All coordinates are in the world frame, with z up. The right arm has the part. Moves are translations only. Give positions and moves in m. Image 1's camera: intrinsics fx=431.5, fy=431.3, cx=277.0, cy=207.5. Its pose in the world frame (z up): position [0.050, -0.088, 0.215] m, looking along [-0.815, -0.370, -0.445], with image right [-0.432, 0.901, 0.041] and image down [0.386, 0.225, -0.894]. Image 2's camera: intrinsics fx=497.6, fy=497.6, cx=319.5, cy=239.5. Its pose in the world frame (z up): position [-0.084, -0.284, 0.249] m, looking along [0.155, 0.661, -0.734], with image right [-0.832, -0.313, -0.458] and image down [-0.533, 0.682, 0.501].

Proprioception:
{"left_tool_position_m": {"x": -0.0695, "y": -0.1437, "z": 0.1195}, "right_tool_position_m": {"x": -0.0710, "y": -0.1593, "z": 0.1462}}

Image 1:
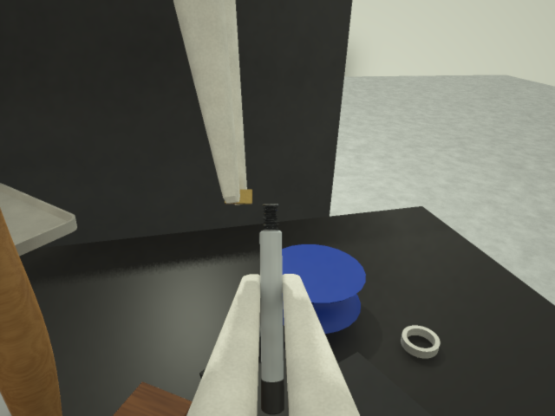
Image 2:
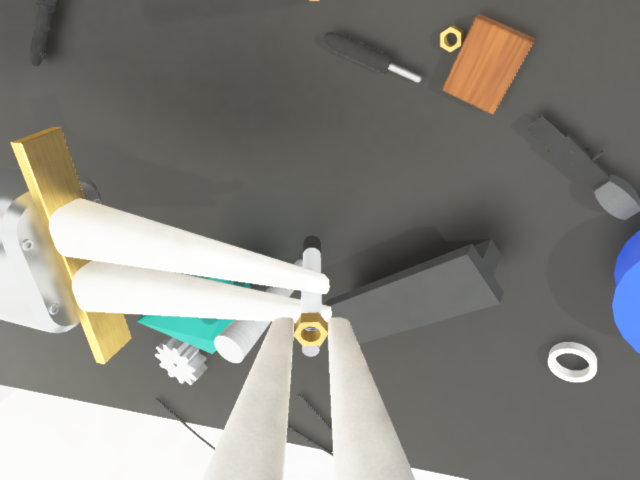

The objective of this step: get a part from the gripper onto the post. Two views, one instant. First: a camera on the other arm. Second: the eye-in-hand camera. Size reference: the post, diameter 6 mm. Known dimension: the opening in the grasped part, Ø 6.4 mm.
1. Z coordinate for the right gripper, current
0.1462 m
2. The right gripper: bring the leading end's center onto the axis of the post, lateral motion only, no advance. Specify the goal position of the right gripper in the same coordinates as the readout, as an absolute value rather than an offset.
{"x": -0.0753, "y": -0.1487, "z": 0.1472}
